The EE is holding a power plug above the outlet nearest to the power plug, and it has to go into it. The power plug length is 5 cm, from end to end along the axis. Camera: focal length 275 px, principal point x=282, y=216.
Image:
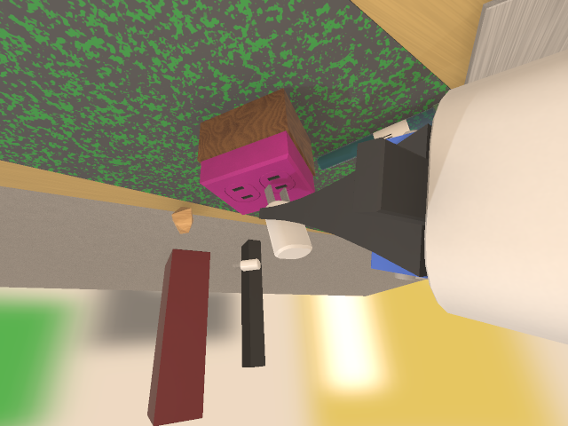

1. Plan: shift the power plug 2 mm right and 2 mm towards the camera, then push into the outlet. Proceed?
No. Swing the power plug's tail end 10 degrees left and 4 degrees away from the camera, pivoting on its tip. Turn it 32 degrees clockwise, as seen from its tail end. Then make that move, and slide it straight in.

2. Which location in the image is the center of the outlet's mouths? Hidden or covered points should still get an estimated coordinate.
x=277, y=182

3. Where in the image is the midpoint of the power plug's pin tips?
x=275, y=188

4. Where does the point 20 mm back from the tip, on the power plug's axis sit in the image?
x=282, y=212

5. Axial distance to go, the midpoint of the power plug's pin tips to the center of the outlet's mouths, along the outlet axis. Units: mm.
3 mm

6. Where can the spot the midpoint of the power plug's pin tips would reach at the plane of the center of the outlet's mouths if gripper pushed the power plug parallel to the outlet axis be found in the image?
x=274, y=184

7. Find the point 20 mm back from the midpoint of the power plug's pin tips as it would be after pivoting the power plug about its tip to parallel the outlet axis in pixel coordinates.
x=276, y=214

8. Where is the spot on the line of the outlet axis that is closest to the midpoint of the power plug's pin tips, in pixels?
x=277, y=186
